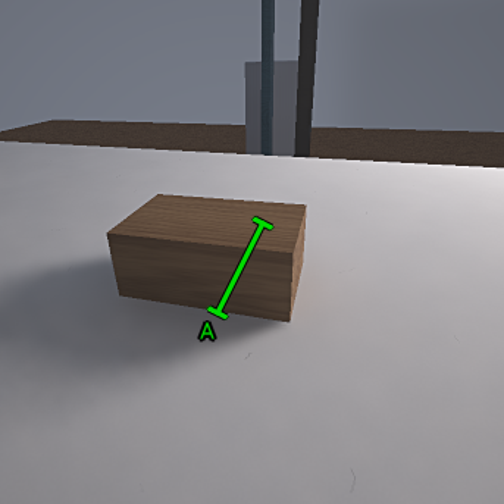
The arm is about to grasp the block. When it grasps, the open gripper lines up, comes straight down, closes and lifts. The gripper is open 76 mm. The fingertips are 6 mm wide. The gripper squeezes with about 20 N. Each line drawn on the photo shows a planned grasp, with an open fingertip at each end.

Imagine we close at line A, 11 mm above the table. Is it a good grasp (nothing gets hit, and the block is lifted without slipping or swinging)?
Yes
